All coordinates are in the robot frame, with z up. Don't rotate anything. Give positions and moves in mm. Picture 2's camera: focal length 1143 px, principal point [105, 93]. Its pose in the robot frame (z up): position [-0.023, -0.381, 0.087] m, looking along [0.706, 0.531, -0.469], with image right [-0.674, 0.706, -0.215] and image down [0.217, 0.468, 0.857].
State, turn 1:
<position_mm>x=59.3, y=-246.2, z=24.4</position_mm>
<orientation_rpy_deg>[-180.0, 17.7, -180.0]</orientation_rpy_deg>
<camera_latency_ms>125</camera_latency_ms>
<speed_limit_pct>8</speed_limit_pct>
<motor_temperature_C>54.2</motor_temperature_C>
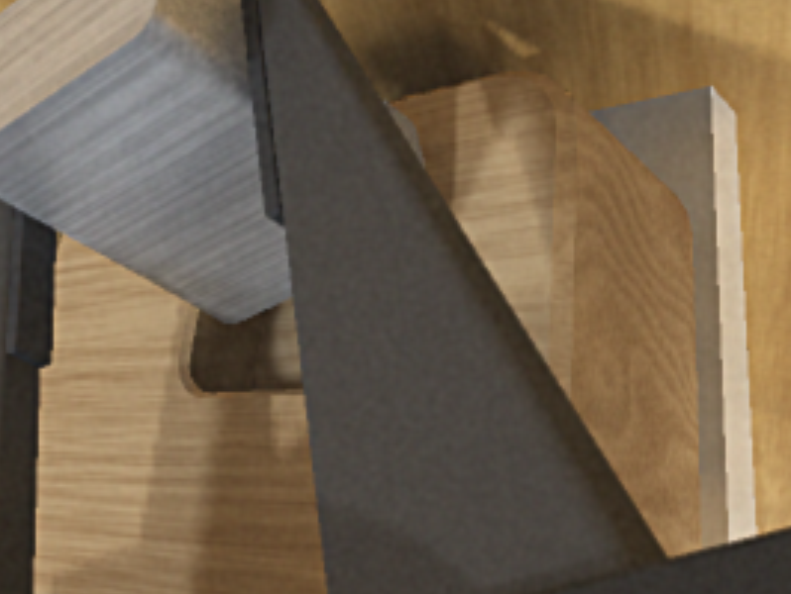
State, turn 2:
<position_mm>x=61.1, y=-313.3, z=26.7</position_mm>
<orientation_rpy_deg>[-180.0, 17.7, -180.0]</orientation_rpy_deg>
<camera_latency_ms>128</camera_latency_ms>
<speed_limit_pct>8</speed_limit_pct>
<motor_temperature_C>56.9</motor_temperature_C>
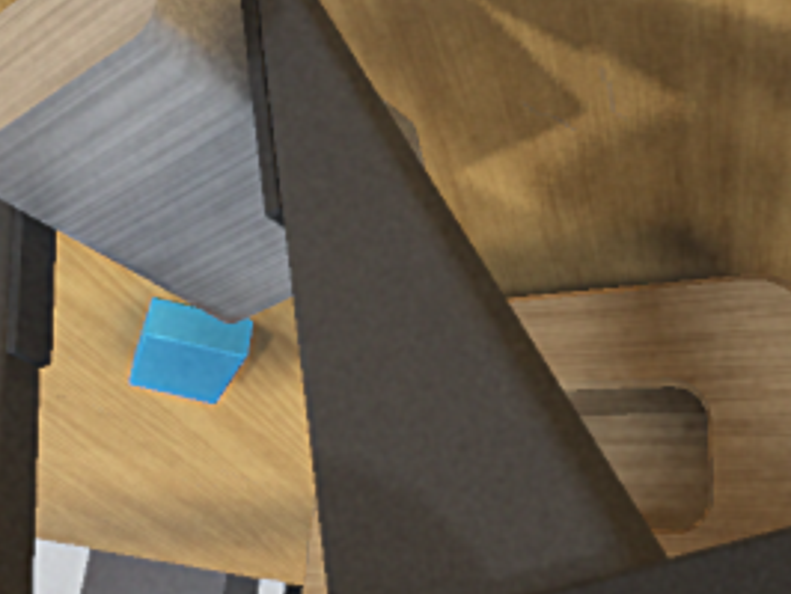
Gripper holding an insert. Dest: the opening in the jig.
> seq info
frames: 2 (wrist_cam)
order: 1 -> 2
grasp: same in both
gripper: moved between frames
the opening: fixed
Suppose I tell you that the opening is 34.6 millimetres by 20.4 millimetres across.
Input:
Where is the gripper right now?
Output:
x=61.1, y=-313.3, z=26.7
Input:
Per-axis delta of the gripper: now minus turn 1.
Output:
x=1.8, y=-67.1, z=2.3
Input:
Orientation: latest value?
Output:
[-180.0, 17.7, -180.0]
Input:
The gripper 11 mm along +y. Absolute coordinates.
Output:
x=61.1, y=-302.3, z=26.7
